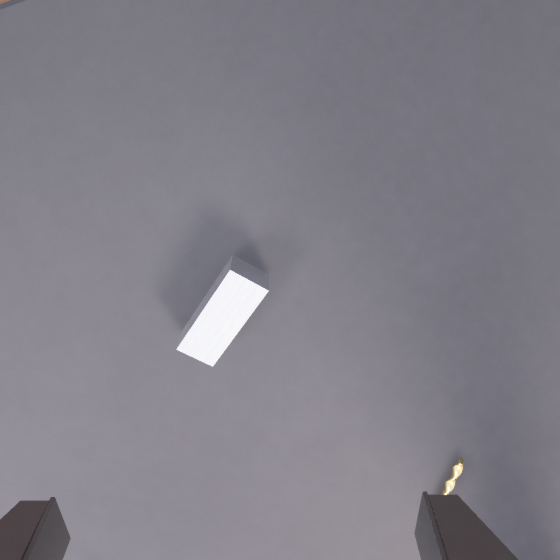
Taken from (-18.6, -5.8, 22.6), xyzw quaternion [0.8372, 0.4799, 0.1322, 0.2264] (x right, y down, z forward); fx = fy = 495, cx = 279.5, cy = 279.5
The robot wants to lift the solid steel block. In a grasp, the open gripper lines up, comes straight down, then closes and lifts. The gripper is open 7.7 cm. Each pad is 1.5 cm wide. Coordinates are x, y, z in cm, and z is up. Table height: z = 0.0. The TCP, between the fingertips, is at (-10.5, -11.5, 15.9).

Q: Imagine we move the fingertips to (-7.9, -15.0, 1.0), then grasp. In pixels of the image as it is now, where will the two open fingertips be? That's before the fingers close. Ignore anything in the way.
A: (155, 301) and (304, 298)

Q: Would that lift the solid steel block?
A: Yes.
